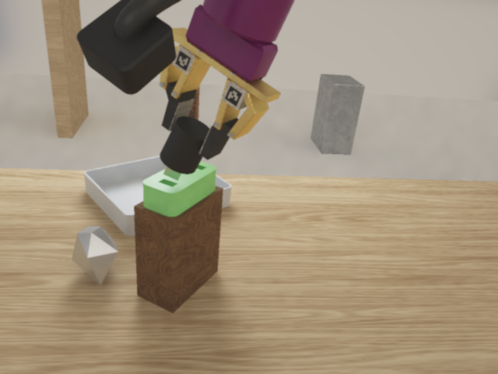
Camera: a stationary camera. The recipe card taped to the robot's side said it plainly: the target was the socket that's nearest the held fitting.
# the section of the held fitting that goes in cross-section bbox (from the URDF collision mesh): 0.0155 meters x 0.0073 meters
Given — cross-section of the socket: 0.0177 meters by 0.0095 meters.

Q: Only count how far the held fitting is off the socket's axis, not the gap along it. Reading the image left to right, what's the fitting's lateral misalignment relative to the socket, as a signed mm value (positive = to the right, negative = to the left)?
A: +2.9 mm
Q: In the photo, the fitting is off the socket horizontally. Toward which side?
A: The right side
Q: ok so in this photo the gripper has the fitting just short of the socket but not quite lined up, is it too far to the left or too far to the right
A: too far to the right
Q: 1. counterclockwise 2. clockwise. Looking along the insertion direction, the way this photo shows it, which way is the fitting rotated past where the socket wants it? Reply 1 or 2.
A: 1
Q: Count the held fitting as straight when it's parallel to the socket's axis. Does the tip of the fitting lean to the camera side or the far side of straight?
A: It leans to the far side, by 14°.
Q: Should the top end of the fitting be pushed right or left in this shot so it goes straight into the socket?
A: Left.
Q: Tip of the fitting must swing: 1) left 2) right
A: 2
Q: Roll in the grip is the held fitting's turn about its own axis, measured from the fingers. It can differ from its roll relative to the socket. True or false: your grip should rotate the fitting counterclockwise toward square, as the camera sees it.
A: False
